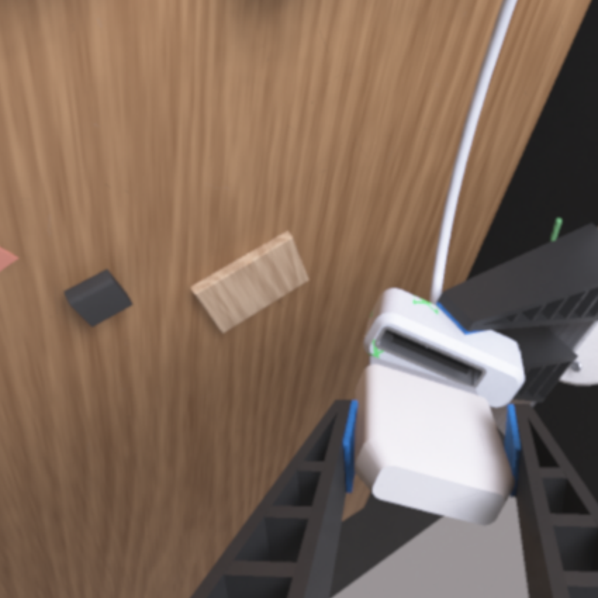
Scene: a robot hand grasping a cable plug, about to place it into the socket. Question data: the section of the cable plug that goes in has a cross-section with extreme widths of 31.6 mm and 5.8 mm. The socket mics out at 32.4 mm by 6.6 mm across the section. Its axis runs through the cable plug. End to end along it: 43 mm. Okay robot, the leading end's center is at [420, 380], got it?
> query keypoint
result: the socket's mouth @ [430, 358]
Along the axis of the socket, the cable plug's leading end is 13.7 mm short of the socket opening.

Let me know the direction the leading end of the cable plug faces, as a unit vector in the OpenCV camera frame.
[-0.09, -0.32, 0.94]
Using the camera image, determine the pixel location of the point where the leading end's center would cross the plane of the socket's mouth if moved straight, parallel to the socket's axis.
[422, 350]
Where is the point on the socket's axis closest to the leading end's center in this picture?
[429, 388]
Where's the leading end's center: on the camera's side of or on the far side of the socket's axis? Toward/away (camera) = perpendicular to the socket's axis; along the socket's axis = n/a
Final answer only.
camera's side
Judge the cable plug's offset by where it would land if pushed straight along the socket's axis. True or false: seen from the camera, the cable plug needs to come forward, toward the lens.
False
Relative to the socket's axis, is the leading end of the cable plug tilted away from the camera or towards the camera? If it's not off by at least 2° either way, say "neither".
away
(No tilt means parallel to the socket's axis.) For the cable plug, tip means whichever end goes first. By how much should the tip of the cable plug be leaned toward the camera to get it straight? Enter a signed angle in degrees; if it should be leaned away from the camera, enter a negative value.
7°
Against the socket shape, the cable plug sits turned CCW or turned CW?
CCW
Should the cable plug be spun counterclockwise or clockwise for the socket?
Clockwise
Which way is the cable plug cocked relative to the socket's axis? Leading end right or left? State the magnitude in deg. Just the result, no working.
8° left
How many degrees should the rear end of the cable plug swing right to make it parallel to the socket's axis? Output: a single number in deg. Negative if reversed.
-8
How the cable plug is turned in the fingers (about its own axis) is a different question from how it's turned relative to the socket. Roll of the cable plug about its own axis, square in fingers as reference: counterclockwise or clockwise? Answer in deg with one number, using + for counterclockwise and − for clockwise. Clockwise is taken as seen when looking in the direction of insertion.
-22
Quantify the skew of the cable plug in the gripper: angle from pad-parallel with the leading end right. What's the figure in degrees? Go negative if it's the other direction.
-7
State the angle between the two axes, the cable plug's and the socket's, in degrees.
10
